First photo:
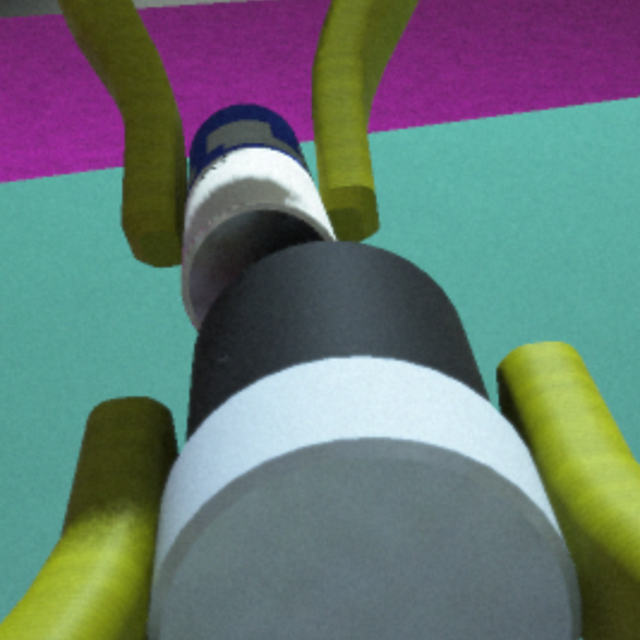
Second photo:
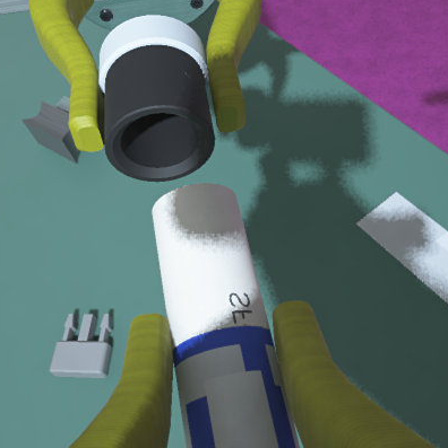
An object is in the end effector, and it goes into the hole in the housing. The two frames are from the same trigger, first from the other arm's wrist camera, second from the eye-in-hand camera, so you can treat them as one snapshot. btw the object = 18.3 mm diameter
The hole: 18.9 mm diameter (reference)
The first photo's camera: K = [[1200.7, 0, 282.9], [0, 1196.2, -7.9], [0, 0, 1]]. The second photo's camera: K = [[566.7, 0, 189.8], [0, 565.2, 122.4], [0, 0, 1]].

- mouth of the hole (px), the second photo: (160, 147)
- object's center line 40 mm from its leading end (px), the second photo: (234, 407)
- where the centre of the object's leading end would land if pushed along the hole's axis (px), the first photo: (266, 372)
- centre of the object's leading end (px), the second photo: (194, 205)
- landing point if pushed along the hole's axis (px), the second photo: (185, 142)

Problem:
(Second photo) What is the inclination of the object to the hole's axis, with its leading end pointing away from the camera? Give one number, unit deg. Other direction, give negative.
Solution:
-8

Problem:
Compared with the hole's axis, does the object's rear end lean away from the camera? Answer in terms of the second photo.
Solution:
yes
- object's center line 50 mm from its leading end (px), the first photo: (248, 179)
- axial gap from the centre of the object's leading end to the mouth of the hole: 18.6 mm
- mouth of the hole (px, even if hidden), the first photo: (330, 367)
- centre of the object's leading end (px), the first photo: (263, 283)
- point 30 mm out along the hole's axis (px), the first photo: (313, 235)
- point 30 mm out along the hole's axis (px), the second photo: (170, 256)
